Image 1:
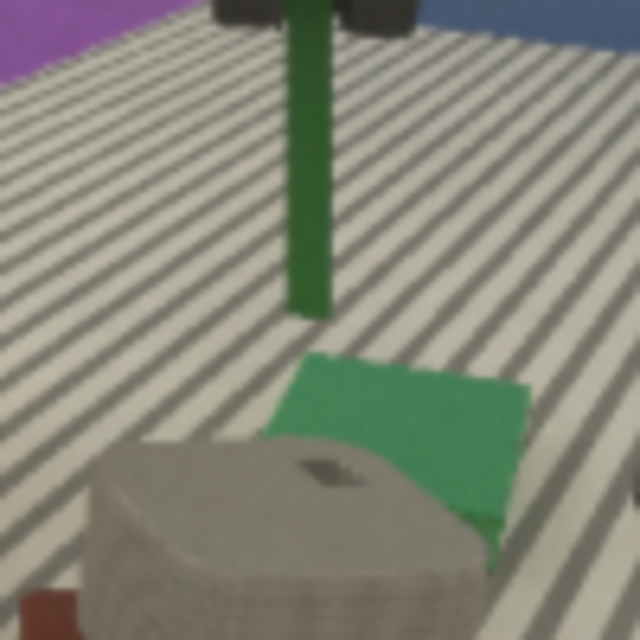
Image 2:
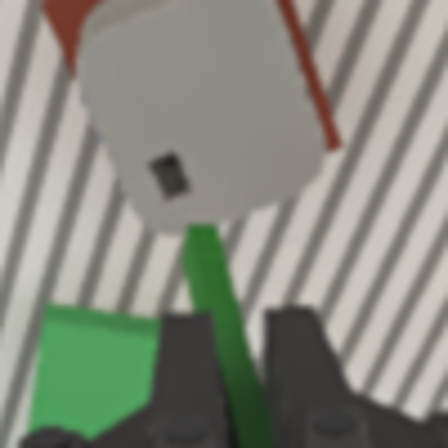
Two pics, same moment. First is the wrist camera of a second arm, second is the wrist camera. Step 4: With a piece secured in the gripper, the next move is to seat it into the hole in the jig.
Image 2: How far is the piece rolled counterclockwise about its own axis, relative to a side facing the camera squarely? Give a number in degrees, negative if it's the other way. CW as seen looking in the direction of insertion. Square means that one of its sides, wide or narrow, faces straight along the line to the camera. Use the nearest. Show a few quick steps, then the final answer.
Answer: Across its tip, its midline runs from (184, 243) to (214, 243)
Square to the camera, that would run from (184, 247) to (214, 239)
So it's rolled about 18° clockwise
Answer: -18
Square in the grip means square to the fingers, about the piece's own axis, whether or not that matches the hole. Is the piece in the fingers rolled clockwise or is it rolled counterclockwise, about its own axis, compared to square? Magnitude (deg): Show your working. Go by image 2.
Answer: Across its tip, its midline runs from (184, 243) to (214, 243)
Square in the fingers, that would run from (184, 245) to (214, 241)
So it's rolled about 9° clockwise
Answer: Clockwise, 9°
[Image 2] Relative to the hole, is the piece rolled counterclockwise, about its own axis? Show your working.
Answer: Across its tip, its midline runs from (184, 243) to (214, 243)
Matched to the hole, that would run from (185, 248) to (213, 237)
So it's rolled about 27° clockwise
Answer: No
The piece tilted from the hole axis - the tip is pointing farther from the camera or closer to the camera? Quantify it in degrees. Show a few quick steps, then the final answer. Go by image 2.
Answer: If it were straight, the piece would be seen about 27° from end-on
It's seen about 37° from end-on
Its tail end leans 37 - 27 = 10° farther from the camera, so its tip points closer to the camera
Answer: Closer, 10°
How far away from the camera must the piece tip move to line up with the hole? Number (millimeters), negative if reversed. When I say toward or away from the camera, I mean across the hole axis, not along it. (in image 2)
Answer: -4.8
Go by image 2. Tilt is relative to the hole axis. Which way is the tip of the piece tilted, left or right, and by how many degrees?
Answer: Left, 5 degrees
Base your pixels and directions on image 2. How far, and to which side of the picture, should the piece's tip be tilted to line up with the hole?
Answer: 5° to the right
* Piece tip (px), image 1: (309, 314)
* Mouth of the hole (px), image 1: (331, 472)
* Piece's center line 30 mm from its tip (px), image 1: (310, 50)
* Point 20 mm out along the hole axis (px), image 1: (352, 305)
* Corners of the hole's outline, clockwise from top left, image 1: (295, 460), (337, 458), (368, 484), (325, 485)
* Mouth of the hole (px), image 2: (170, 176)
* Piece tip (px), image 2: (199, 243)
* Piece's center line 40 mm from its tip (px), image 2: (241, 413)
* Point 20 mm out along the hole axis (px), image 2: (173, 226)
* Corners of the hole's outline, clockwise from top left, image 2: (147, 162), (175, 151), (192, 191), (165, 201)
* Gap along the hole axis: 17.2 mm
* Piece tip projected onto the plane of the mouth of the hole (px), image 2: (194, 200)
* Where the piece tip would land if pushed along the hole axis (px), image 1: (291, 455)
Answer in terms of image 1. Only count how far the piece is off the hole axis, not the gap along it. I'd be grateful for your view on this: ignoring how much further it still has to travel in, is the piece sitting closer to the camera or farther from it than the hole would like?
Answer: farther
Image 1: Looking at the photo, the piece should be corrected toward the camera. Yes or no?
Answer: Yes
